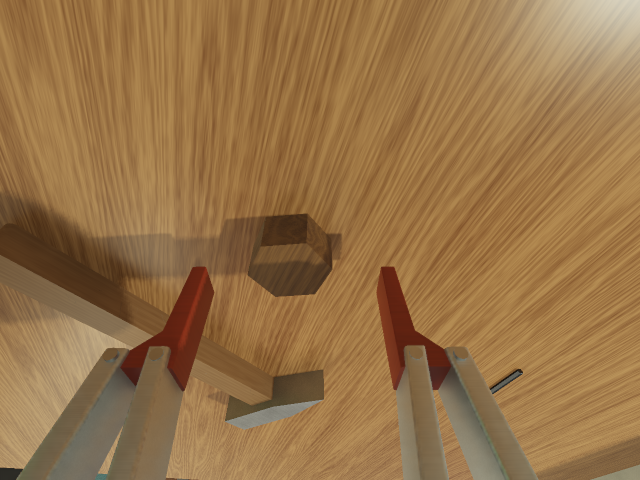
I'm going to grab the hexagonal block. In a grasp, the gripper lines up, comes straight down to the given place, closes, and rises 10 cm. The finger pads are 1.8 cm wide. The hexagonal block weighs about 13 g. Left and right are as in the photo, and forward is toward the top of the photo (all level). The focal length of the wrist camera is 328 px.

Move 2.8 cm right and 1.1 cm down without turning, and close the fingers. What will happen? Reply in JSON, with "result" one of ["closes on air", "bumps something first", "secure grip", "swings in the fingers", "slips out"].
{"result": "bumps something first"}

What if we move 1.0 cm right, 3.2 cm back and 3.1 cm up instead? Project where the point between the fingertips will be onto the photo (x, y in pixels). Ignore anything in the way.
[318, 378]

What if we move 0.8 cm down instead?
[295, 267]

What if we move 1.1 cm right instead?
[319, 280]
